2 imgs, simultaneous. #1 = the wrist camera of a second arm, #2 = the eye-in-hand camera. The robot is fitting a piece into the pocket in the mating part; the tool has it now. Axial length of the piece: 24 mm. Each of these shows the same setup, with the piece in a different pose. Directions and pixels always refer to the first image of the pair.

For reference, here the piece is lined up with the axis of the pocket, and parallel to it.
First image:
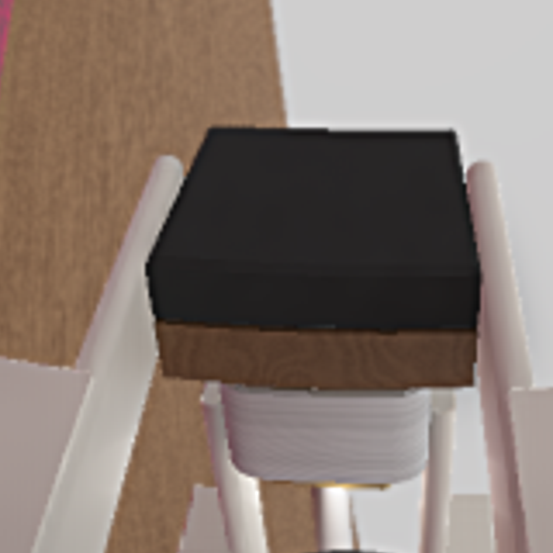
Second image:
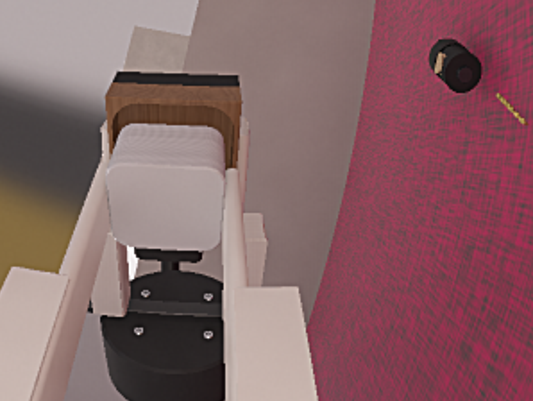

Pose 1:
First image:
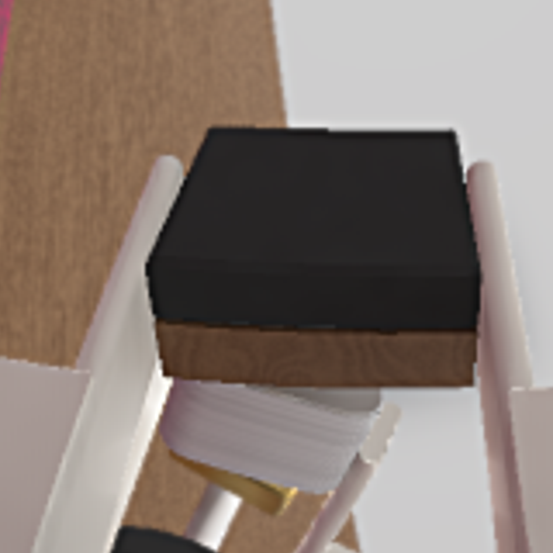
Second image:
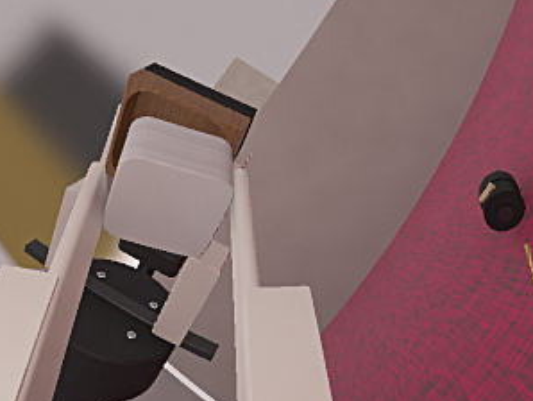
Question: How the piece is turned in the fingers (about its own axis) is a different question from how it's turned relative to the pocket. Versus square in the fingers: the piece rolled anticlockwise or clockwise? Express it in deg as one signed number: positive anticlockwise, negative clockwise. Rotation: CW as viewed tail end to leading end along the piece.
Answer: -17.1

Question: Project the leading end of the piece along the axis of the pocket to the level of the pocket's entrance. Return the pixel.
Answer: [289, 285]

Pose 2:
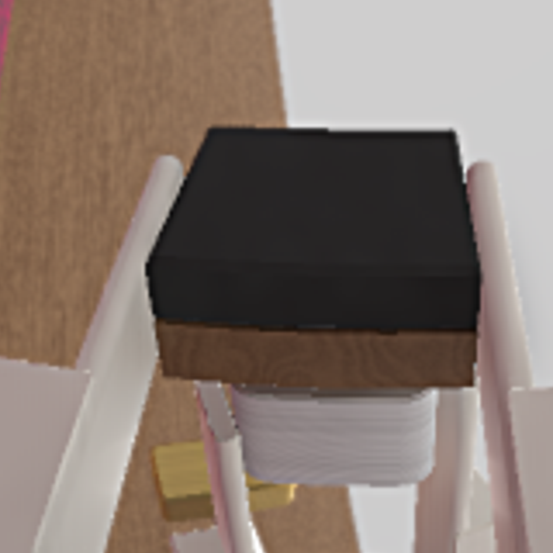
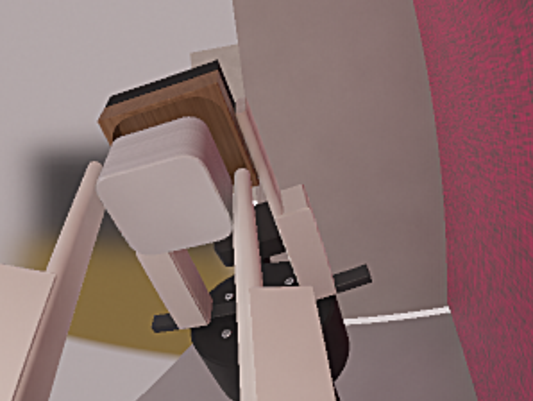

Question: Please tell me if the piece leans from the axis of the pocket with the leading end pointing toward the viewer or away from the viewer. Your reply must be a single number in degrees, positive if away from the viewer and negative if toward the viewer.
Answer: 0.3

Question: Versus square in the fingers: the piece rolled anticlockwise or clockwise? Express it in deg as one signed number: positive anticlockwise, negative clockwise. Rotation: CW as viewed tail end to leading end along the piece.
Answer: 22.7

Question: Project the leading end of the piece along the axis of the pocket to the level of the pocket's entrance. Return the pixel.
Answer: [334, 293]

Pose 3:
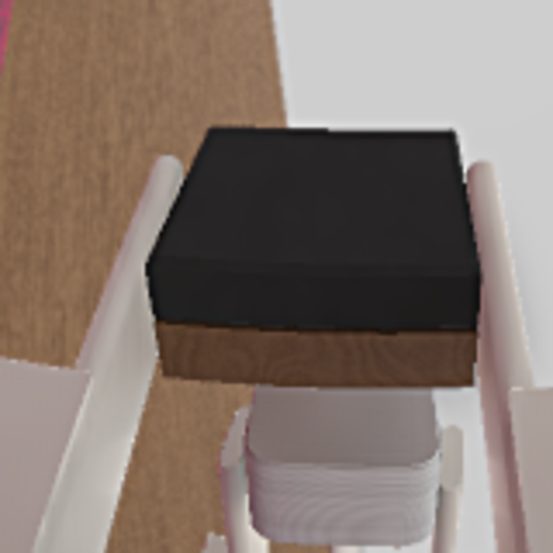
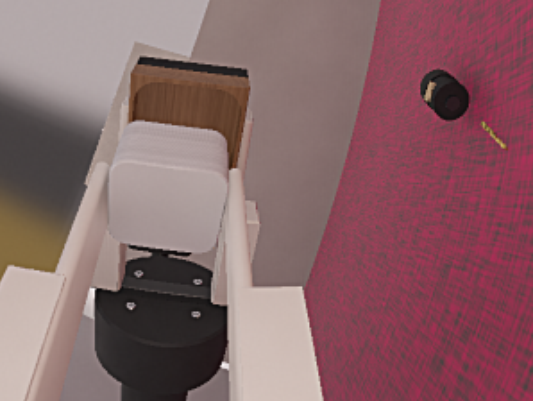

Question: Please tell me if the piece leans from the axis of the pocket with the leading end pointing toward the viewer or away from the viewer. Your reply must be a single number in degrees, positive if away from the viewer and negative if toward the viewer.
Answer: 3.1

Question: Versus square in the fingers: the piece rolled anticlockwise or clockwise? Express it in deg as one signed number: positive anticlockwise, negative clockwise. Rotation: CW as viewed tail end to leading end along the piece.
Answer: -5.9

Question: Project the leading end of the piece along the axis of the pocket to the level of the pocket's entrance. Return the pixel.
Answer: [340, 296]
